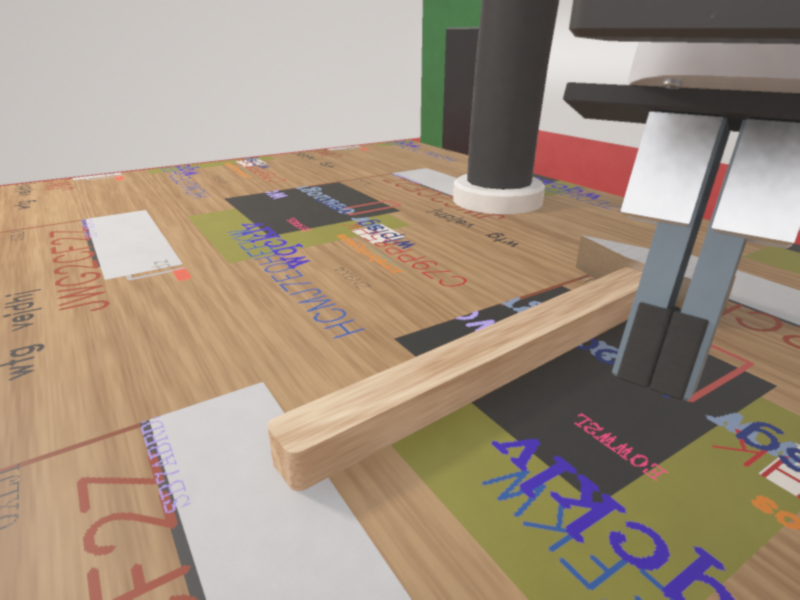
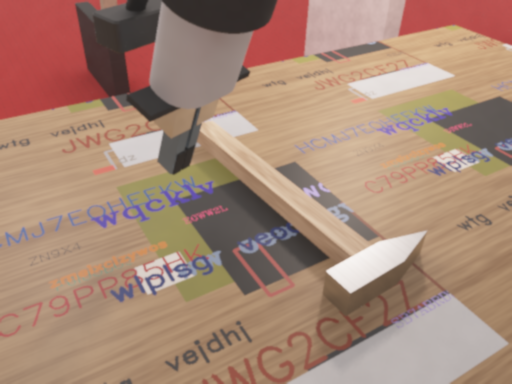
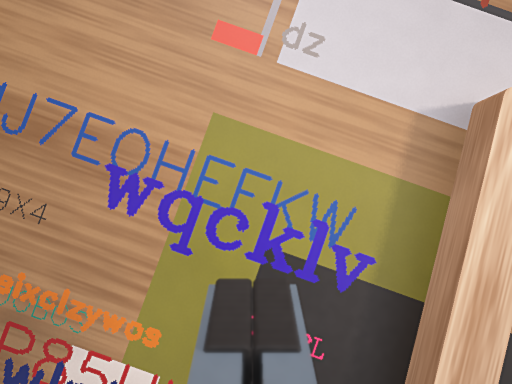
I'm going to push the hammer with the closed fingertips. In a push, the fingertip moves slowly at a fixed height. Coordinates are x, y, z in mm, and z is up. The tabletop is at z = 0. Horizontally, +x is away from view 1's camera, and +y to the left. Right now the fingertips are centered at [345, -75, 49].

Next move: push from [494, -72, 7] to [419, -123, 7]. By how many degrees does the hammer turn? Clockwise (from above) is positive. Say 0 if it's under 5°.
-51
